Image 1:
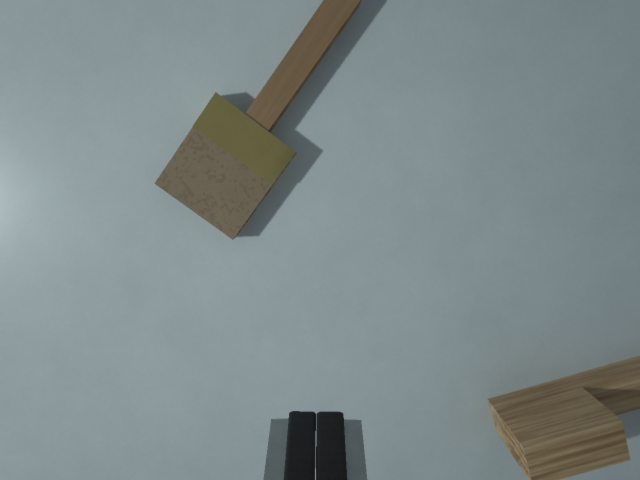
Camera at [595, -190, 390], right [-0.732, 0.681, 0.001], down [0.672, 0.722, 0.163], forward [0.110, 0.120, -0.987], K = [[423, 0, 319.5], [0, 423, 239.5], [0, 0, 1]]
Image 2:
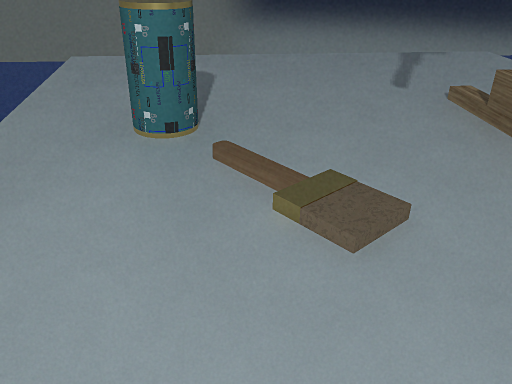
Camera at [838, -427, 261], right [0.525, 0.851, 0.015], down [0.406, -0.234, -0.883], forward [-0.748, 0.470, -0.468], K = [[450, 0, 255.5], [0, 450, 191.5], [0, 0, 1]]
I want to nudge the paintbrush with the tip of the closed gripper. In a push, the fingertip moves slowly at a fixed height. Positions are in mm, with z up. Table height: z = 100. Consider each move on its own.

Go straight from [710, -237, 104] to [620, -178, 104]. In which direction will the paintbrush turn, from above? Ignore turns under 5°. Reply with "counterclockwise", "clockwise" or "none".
counterclockwise

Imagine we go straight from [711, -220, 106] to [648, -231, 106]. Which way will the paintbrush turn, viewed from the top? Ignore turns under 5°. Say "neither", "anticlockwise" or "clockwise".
neither
